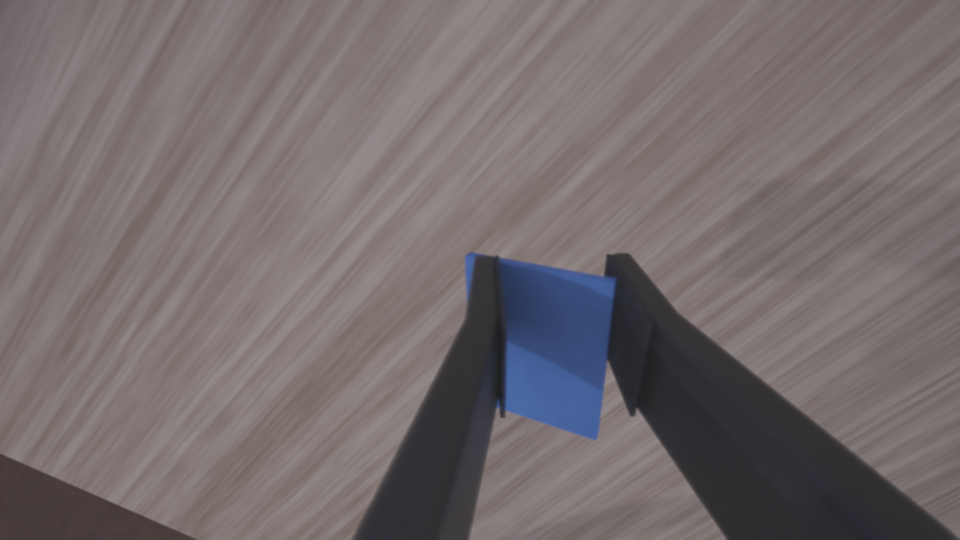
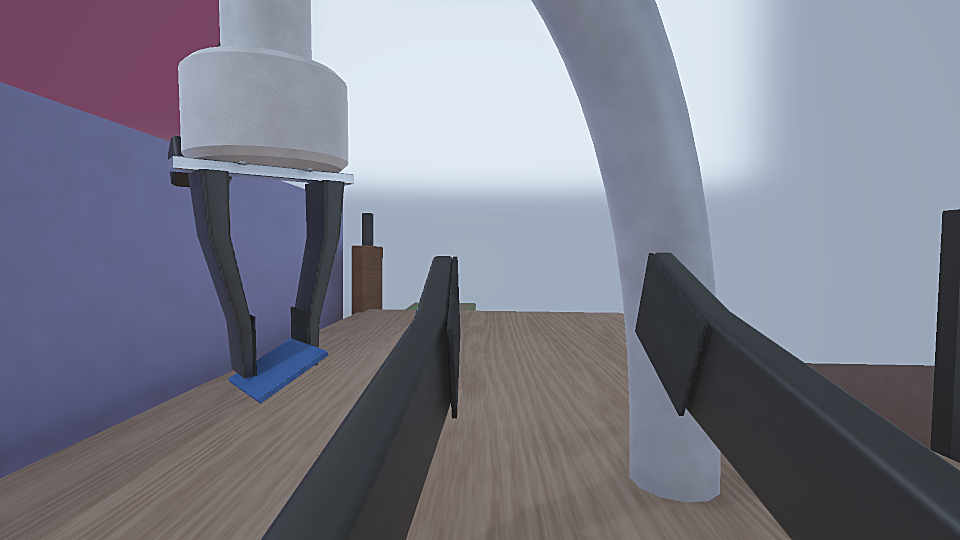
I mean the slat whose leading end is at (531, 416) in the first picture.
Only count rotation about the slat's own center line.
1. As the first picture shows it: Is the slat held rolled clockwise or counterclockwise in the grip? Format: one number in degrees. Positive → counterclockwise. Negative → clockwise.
-27
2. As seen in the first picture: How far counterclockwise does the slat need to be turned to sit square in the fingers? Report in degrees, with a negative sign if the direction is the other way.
27
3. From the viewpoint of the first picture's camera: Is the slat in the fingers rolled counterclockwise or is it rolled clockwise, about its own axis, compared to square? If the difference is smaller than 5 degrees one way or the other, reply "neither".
Clockwise
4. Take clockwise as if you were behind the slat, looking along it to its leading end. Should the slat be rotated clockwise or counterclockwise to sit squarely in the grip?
Counterclockwise
